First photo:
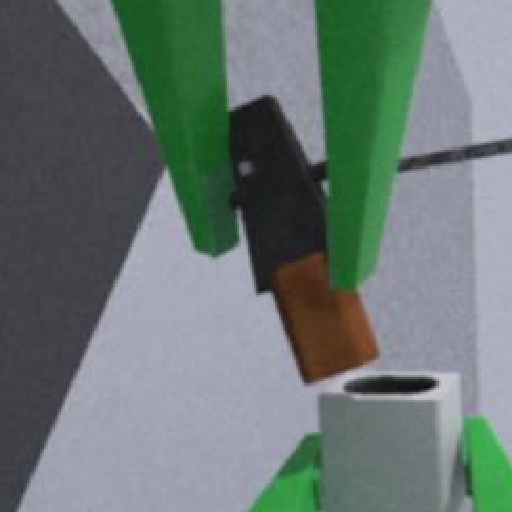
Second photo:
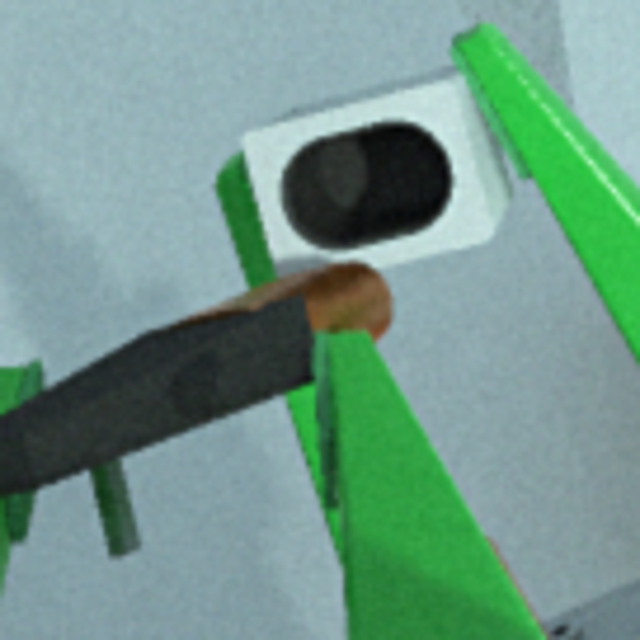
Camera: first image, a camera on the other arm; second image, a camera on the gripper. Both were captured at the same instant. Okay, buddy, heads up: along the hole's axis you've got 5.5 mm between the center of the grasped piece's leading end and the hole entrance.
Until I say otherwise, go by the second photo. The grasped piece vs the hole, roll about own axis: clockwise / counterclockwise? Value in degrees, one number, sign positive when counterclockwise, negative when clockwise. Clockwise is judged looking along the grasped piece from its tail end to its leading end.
2
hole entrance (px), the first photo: (390,384)
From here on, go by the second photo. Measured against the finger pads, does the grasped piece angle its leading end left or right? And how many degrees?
right, 31°
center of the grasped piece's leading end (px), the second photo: (332,307)
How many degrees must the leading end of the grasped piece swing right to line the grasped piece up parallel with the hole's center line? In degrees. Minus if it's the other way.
-19
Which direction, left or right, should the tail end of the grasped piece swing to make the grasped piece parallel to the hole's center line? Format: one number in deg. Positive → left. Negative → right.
-19
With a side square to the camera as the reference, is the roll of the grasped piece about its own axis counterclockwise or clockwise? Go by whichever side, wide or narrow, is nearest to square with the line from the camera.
clockwise
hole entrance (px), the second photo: (365,185)
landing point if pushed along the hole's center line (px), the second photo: (342,295)
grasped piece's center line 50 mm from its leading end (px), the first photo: (250,109)
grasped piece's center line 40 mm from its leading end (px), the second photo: (76,427)
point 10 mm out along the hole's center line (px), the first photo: (387,332)
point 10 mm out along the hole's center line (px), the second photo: (348,202)
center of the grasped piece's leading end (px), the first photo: (342,371)
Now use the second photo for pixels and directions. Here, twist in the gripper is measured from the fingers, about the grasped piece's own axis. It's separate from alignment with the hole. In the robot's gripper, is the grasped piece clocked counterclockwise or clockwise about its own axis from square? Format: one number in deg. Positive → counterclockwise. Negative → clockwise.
12
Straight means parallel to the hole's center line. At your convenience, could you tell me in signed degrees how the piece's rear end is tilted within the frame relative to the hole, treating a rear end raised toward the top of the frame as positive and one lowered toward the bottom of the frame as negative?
-2°
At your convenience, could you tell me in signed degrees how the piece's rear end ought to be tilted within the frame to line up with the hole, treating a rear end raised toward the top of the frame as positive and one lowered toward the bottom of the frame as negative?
+2°
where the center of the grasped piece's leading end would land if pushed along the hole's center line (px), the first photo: (344,402)
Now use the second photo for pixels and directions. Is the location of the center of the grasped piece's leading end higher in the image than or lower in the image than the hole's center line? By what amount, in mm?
lower, 11.2 mm
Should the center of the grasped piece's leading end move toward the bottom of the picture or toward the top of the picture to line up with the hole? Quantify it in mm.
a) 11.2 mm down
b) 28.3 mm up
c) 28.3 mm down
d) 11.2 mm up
d
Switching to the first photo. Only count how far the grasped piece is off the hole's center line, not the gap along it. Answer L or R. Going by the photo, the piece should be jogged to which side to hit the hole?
R
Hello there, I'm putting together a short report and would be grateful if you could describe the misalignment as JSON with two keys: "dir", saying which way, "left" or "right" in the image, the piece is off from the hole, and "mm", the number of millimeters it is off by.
{"dir": "left", "mm": 8.5}
